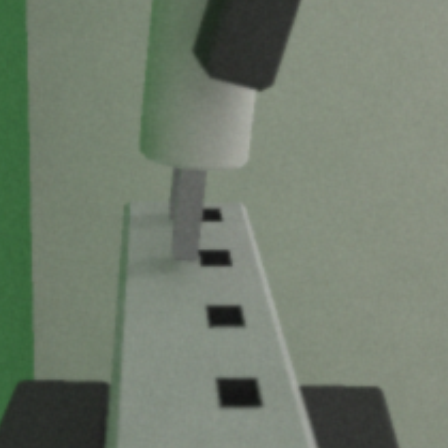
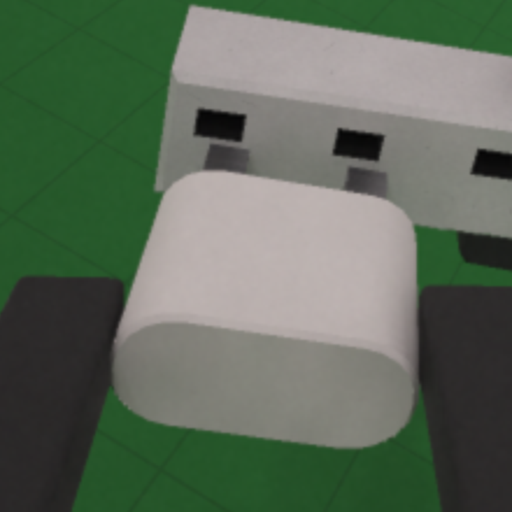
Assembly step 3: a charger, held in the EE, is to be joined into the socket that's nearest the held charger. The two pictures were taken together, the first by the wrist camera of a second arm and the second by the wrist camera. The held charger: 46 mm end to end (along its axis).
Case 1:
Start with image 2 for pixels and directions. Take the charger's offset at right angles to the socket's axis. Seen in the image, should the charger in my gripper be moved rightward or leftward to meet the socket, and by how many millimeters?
Leftward, 1.7 mm
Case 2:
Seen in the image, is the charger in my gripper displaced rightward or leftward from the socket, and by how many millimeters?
Rightward, 1.7 mm
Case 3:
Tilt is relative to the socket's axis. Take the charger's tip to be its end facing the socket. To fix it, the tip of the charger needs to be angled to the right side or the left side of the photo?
It needs to be angled to the left side.
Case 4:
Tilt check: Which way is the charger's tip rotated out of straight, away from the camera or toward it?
The tip is rotated 3° away from the camera.
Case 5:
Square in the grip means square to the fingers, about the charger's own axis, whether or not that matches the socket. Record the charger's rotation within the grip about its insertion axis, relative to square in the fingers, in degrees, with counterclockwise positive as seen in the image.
-6°
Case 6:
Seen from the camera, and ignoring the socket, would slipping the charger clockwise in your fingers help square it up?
No
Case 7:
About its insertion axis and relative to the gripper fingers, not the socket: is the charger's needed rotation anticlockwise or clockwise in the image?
anticlockwise
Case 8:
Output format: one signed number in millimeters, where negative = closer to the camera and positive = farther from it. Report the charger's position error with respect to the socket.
5.4
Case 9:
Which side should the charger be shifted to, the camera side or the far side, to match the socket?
The camera side, 5.4 mm.
